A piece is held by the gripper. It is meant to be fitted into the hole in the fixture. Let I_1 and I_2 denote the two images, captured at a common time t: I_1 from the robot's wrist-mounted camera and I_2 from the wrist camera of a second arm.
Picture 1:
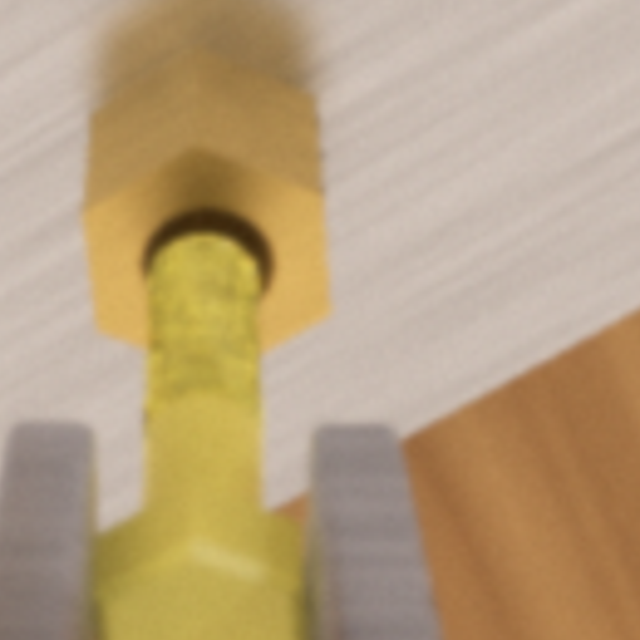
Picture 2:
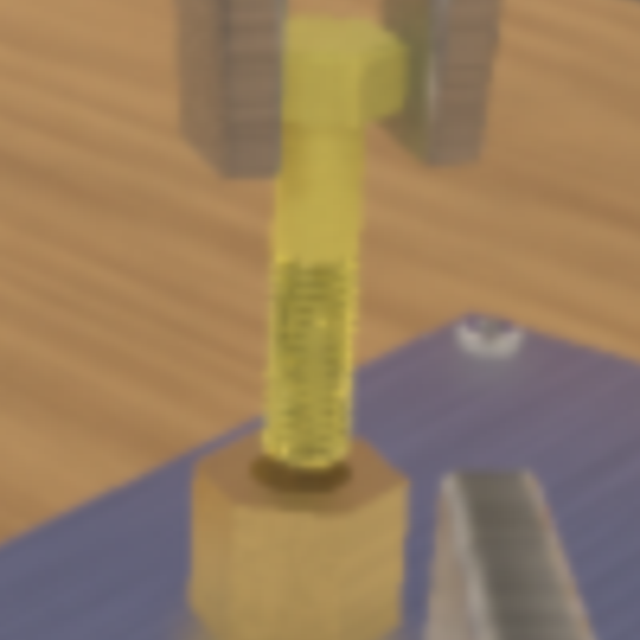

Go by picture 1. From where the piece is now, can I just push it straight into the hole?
Yes. It's lined up and straight, so push it straight in.
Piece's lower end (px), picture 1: (203, 280)
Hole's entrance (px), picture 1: (208, 265)
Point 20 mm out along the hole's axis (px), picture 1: (207, 488)
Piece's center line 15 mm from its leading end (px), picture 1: (202, 445)
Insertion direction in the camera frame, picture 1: [0.01, -0.56, 0.83]
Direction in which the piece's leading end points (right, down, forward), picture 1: [0.01, -0.55, 0.83]
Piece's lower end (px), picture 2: (305, 449)
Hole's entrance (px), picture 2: (300, 471)
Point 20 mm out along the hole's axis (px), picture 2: (313, 200)
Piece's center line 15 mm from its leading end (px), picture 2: (315, 246)
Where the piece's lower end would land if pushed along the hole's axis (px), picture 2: (304, 472)
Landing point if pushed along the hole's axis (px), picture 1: (204, 263)
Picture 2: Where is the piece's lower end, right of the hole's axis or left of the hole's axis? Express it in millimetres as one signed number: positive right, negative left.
0.3
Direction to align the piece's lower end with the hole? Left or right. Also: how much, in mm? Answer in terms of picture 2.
0.3 mm left
